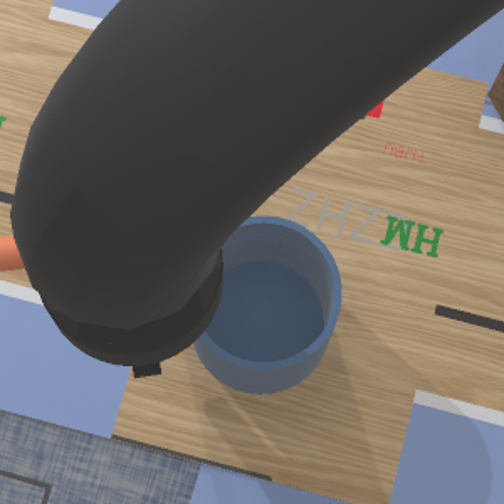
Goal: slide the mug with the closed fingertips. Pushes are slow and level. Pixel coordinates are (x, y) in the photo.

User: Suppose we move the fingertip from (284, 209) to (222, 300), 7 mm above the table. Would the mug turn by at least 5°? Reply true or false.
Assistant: true
